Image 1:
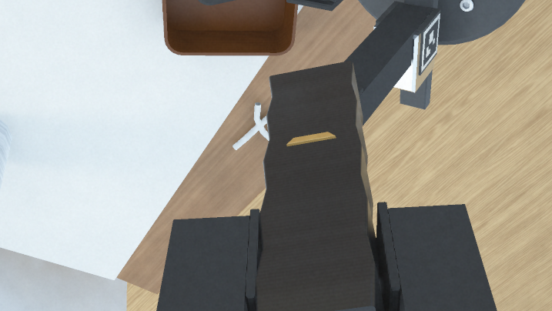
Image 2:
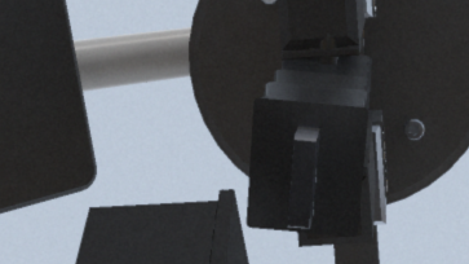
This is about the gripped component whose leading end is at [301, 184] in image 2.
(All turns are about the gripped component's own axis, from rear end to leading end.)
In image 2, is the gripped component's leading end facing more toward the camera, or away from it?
toward
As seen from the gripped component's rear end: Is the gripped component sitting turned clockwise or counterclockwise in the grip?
counterclockwise
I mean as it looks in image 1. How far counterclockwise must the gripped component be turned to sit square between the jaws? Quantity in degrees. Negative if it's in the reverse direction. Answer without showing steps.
-9
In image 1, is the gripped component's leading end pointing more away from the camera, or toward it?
away
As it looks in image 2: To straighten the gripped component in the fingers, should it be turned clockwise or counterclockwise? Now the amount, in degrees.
counterclockwise, 9 degrees
